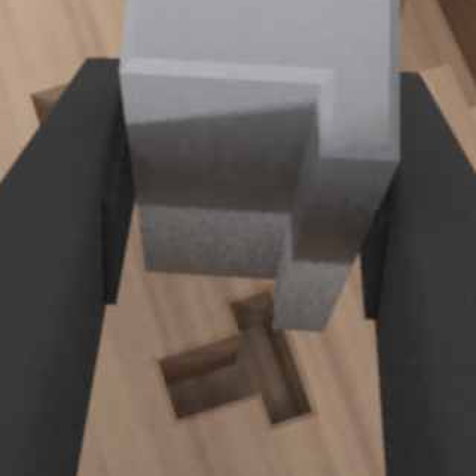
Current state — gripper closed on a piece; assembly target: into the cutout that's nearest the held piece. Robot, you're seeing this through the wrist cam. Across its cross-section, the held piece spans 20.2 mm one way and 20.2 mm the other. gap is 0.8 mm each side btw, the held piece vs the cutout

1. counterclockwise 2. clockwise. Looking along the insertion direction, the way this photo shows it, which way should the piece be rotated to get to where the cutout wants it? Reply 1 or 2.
1
